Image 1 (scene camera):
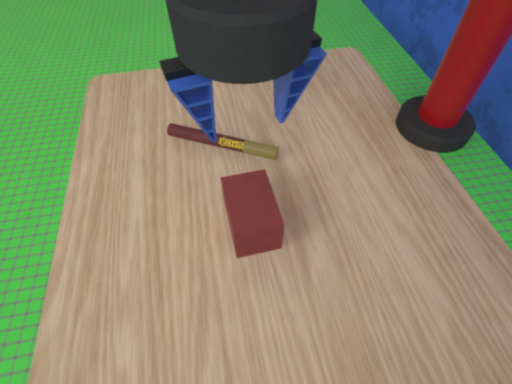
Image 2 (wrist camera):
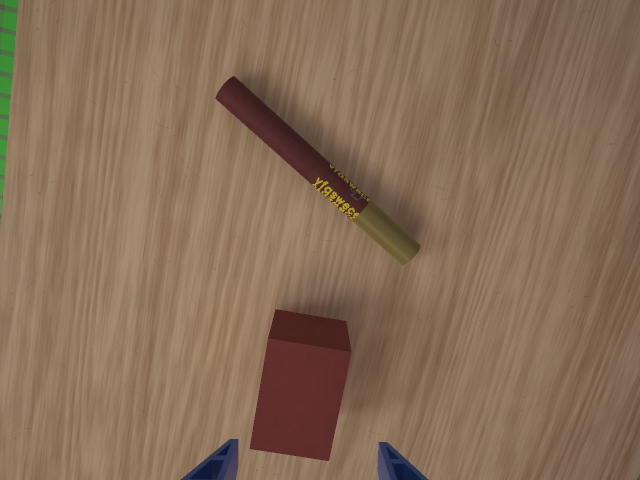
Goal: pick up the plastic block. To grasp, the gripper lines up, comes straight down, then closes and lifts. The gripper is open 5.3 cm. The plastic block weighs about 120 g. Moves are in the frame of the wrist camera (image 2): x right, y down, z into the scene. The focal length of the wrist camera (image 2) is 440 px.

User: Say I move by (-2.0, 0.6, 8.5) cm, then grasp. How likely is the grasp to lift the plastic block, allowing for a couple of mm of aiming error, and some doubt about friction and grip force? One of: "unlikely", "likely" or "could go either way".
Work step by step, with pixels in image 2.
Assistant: Open fingertips: (231, 391) and (324, 393)
Their height above the table: 2.9 cm
Way in: a finger hits the plastic block at (324, 398).
Answer: unlikely

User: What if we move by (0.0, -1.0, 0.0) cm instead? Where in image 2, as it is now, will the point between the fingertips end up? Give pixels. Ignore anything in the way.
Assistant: (308, 426)

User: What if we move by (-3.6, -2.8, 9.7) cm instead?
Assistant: (252, 328)

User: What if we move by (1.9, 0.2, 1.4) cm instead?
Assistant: (356, 440)

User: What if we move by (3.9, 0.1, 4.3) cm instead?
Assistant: (392, 412)
